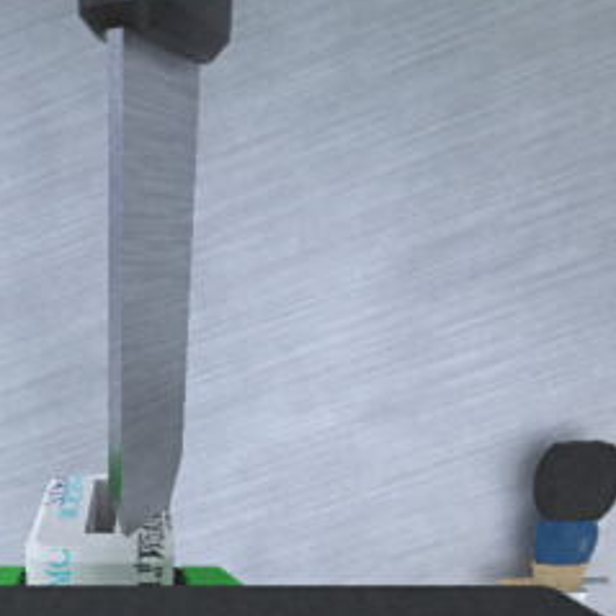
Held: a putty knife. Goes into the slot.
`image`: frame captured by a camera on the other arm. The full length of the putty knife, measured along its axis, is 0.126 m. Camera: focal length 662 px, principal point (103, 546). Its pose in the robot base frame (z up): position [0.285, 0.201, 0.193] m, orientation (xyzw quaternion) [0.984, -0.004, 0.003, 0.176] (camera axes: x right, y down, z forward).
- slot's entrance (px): (103, 503)
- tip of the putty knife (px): (147, 519)
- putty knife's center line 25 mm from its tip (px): (151, 358)
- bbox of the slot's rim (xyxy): [84, 479, 119, 533]
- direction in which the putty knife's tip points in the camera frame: [0.01, 0.90, 0.43]
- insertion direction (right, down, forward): [0.01, 0.90, 0.43]
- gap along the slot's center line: 0.0002 m
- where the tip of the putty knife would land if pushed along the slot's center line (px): (147, 520)
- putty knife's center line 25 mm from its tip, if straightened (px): (151, 358)
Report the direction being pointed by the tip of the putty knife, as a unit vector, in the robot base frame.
[0.00, -1.00, -0.09]
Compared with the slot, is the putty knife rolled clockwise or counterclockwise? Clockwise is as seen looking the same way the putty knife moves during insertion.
clockwise
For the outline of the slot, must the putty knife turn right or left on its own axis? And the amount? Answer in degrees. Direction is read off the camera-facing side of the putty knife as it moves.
27° right
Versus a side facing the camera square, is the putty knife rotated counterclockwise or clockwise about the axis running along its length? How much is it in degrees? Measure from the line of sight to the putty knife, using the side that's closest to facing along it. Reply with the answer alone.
26° clockwise
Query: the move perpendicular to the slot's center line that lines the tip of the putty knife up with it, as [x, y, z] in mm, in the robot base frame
[-6.9, 0.6, -7.2]
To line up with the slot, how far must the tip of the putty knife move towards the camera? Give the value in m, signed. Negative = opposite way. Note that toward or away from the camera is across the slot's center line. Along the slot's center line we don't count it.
-0.0069
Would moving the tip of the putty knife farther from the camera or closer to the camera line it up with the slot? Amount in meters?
0.0069 m farther
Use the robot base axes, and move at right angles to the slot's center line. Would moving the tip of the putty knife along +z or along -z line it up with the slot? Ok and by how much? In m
0.0072 m -z
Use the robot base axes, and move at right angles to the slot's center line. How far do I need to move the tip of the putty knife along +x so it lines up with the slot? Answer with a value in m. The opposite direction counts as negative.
-0.0069
